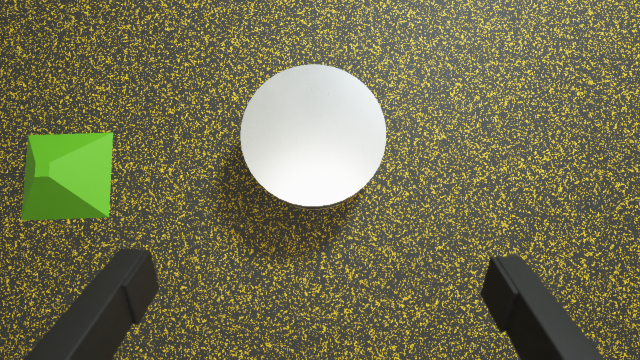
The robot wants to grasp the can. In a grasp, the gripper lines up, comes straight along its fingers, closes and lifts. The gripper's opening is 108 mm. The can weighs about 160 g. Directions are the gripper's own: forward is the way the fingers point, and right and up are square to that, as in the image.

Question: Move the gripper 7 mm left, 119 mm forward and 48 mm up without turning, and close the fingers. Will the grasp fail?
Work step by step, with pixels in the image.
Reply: Open fingertips: (214, 59) and (408, 63)
Their height above the table: 50 mm
Way in: clear.
Between the pads: nothing. They close 13 mm short of it.
Answer: Yes

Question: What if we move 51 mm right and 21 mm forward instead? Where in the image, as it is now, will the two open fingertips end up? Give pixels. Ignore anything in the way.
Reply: (312, 234) and (597, 239)

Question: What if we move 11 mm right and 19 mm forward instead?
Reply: (205, 236) and (495, 241)

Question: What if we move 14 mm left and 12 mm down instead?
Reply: (120, 296) and (435, 302)

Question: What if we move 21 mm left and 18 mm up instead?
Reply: (75, 221) and (427, 228)

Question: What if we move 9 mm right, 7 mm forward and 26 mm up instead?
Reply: (178, 190) and (523, 197)
